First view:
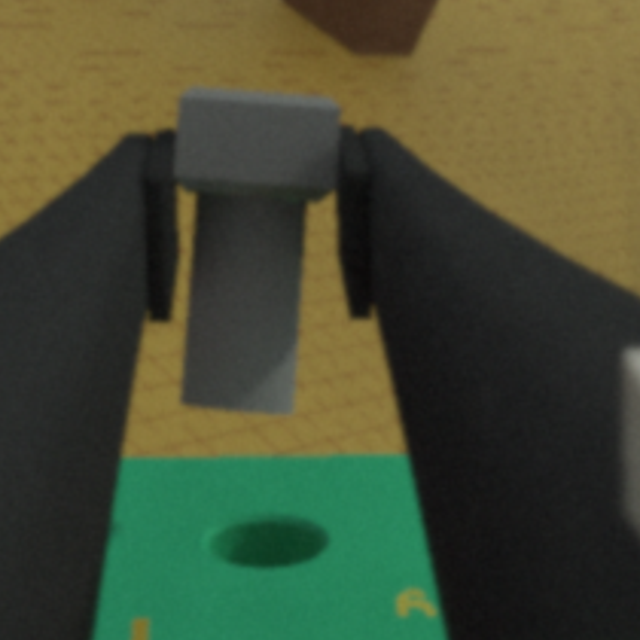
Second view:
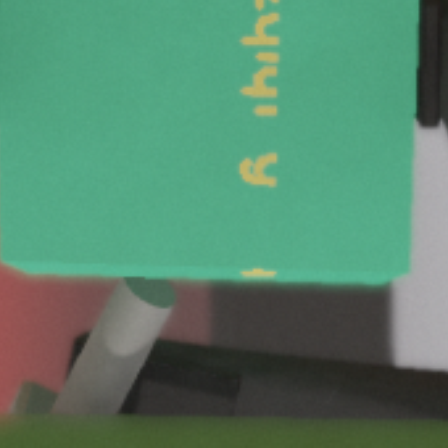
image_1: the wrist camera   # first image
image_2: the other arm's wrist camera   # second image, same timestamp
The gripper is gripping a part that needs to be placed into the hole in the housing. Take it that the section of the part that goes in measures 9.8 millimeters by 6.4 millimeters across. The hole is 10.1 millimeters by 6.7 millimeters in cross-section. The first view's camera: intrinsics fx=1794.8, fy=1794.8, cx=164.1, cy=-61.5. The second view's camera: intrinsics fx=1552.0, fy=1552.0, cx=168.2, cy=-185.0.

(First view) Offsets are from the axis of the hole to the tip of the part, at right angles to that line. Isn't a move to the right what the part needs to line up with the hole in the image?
Yes
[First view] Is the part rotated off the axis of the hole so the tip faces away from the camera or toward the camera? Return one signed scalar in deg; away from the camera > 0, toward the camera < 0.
-27
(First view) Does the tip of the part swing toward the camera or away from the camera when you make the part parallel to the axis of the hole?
Away
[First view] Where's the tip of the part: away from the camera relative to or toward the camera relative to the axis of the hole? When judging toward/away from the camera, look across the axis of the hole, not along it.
Away
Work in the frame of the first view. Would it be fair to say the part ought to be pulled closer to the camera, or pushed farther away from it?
pulled
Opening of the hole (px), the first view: (265, 540)
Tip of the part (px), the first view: (236, 408)
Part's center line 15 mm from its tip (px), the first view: (249, 232)
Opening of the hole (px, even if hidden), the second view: (176, 197)
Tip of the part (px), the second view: (150, 285)
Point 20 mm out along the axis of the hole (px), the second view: (176, 373)
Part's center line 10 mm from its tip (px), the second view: (108, 365)
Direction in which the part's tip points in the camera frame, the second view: [0.45, -0.89, -0.09]
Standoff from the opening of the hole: 11 mm
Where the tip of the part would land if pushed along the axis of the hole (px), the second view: (149, 188)
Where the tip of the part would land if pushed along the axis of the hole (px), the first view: (240, 519)
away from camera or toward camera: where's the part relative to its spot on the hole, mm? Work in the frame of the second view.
away from camera, 2 mm
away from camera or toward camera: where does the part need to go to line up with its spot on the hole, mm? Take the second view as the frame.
toward camera, 2 mm
